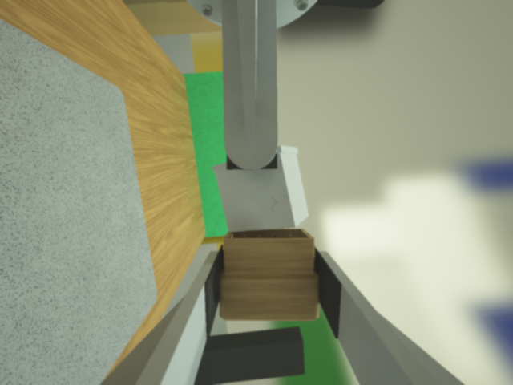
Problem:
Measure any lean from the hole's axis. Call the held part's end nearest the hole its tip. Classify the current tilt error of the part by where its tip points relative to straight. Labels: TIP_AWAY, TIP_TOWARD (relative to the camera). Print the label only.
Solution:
TIP_AWAY

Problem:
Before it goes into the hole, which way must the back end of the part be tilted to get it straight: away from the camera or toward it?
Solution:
The back end must be tilted 3° away from the camera.

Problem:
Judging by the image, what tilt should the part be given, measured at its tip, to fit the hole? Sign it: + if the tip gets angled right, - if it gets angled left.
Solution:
-12°

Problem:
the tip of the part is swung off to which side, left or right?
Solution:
right

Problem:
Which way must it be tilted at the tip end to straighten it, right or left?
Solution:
left
